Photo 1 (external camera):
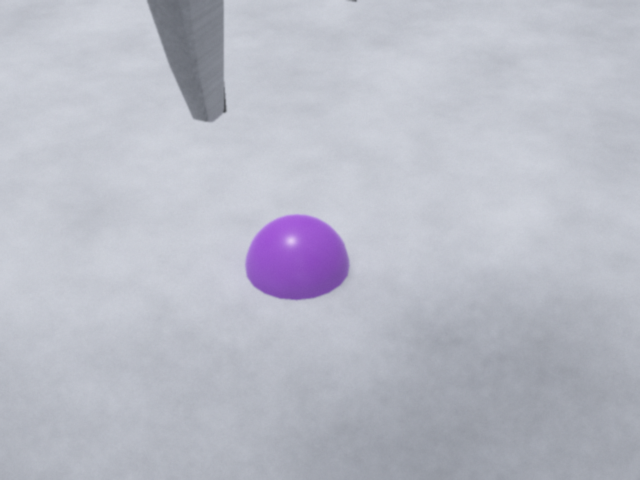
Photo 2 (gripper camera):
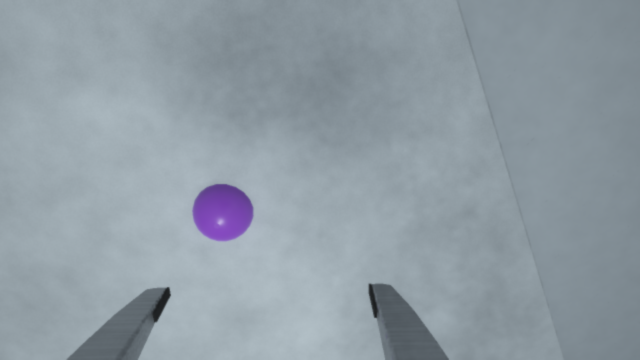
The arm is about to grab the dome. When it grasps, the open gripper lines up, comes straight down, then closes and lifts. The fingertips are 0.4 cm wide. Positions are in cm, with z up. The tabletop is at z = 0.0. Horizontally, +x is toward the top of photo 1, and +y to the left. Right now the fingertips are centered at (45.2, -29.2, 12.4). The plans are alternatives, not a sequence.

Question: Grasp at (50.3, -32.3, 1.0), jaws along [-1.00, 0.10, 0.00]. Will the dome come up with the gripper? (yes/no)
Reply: no

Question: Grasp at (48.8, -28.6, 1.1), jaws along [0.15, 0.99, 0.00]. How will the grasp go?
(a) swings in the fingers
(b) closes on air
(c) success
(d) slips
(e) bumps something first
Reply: d

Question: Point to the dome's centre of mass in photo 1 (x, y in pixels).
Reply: (296, 250)

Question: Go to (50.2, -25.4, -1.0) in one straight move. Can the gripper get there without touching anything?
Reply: No.
